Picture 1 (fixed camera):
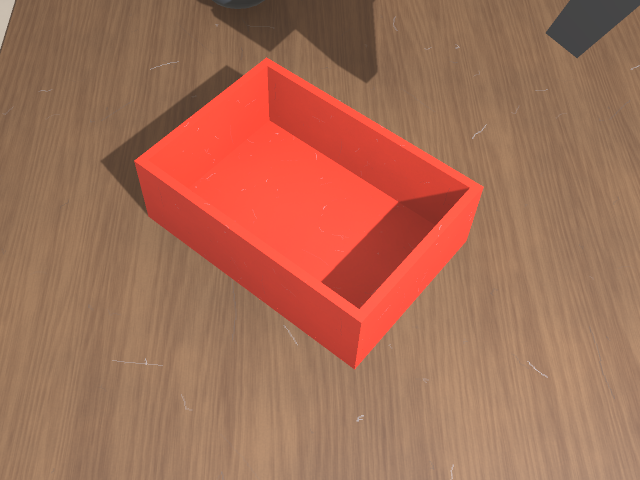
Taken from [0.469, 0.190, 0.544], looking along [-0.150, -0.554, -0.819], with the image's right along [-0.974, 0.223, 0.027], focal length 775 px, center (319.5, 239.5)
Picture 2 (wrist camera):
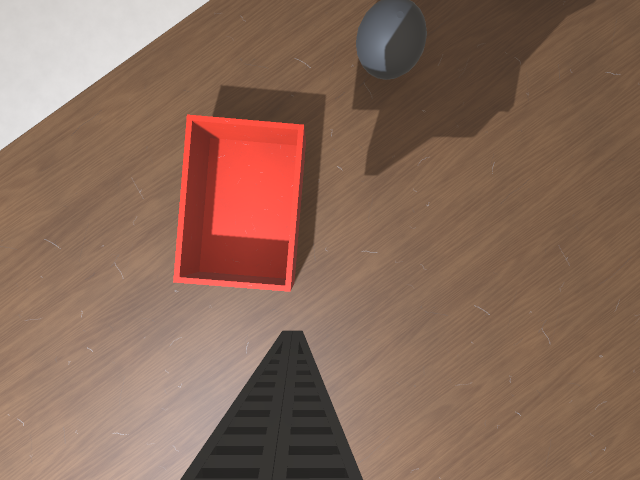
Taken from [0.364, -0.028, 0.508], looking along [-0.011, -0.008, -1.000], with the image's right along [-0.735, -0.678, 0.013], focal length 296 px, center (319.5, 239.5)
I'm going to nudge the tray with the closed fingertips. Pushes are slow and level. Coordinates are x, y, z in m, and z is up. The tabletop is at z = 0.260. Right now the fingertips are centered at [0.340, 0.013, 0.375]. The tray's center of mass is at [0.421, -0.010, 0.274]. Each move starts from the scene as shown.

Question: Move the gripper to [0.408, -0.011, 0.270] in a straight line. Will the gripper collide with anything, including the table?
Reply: No.

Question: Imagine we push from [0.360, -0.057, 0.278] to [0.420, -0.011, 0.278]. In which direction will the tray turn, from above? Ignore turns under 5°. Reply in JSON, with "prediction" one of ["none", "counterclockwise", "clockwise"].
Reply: {"prediction": "none"}

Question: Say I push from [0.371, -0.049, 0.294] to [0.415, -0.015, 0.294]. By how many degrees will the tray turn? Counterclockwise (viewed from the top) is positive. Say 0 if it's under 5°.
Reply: 0

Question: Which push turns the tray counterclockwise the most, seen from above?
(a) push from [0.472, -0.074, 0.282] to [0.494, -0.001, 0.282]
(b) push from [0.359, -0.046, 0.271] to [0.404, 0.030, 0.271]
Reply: (a)

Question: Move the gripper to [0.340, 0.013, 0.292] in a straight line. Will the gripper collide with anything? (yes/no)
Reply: no

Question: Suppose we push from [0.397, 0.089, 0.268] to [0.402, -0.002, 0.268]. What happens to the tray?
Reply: It slides, and turns counterclockwise by about 15° (seen from above).

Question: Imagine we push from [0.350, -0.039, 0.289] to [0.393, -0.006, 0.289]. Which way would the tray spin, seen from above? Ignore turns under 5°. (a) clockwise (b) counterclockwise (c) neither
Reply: a

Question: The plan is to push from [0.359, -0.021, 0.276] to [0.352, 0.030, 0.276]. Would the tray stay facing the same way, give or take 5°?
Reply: No.

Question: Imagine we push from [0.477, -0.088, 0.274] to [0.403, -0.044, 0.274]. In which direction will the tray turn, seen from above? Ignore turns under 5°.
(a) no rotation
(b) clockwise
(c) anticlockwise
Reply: b

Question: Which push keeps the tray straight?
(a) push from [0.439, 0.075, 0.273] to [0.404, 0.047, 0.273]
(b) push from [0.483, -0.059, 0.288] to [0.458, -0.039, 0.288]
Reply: (b)
